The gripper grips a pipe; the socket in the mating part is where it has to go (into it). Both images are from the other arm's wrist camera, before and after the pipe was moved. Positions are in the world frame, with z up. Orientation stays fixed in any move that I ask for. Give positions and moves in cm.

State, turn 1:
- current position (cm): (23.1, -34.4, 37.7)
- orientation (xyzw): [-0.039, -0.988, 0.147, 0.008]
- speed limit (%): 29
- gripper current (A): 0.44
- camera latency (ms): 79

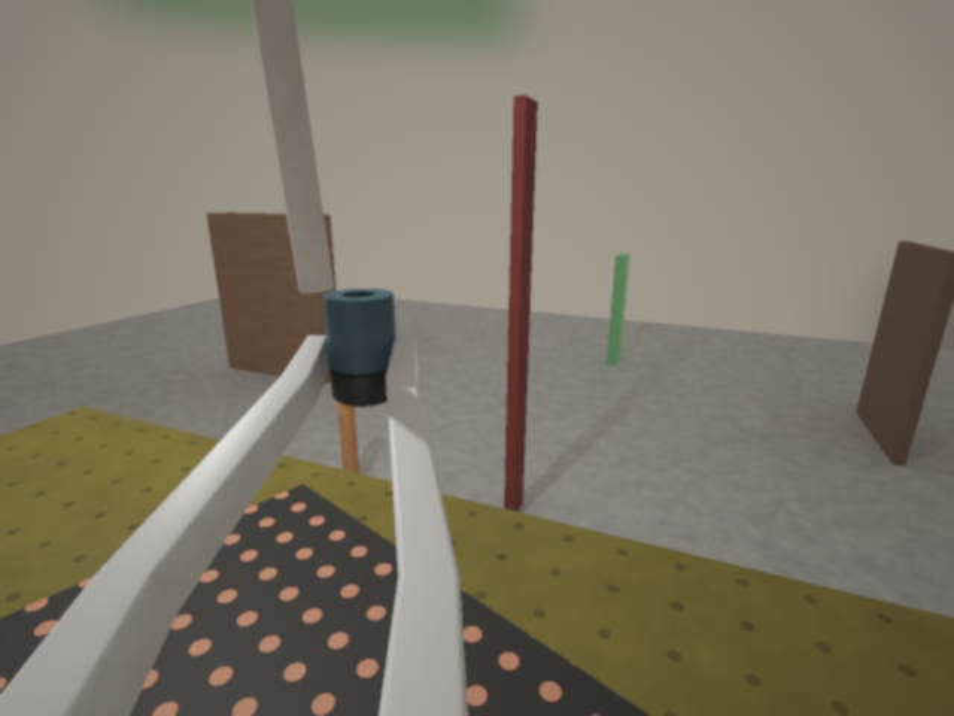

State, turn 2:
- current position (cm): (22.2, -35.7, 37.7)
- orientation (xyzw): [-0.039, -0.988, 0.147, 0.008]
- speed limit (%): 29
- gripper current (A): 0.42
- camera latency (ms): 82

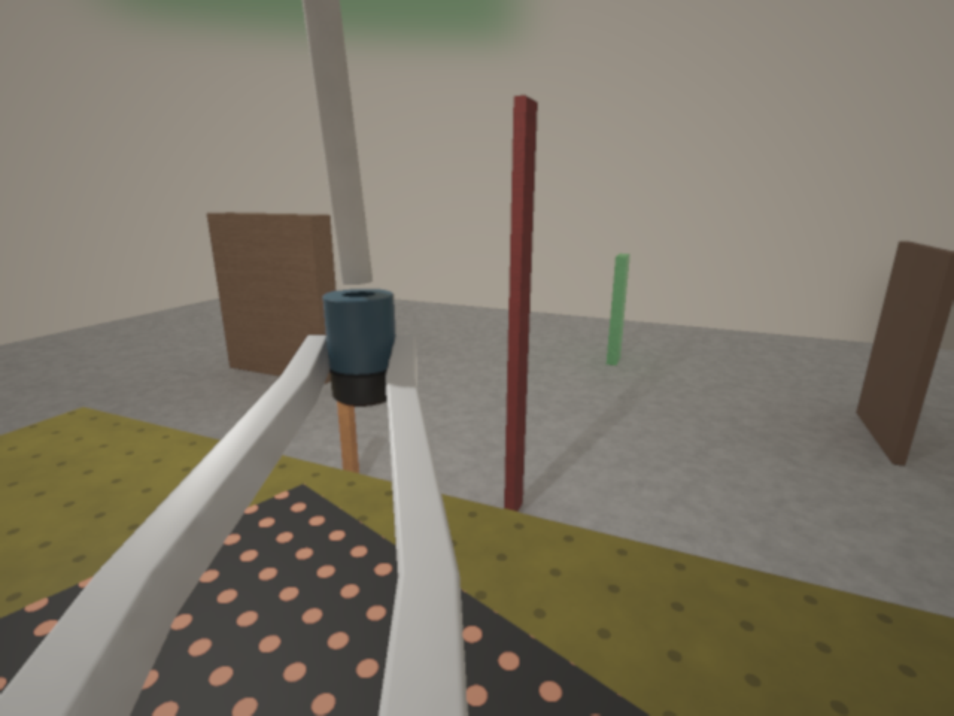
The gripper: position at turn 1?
(23.1, -34.4, 37.7)
